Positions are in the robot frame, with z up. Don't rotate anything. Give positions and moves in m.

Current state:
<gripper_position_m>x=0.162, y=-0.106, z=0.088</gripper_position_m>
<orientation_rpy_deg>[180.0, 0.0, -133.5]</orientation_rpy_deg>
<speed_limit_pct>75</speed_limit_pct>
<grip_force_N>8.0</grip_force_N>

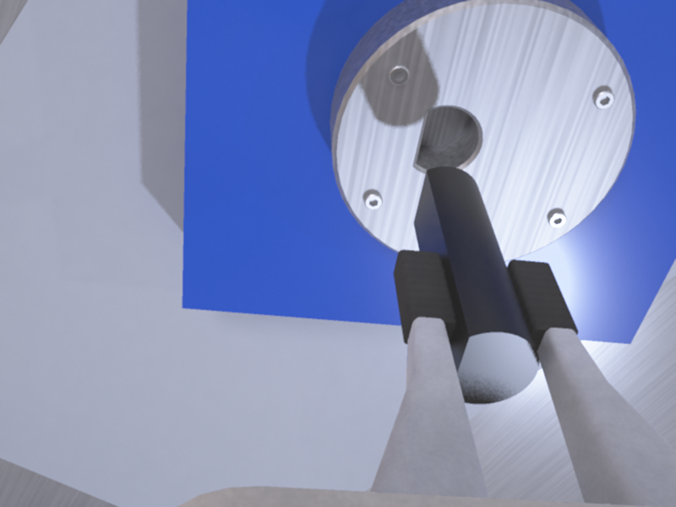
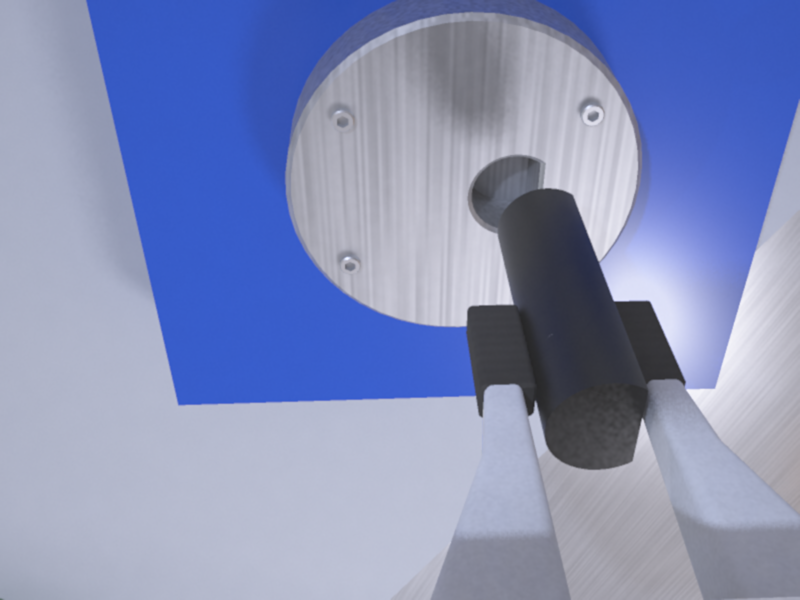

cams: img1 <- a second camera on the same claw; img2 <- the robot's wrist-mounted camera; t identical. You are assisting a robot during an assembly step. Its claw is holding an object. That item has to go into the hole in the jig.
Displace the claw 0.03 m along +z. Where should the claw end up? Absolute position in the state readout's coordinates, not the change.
x=0.162, y=-0.106, z=0.118

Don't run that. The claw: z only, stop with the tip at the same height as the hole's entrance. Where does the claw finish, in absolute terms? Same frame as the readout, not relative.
x=0.162, y=-0.106, z=0.068
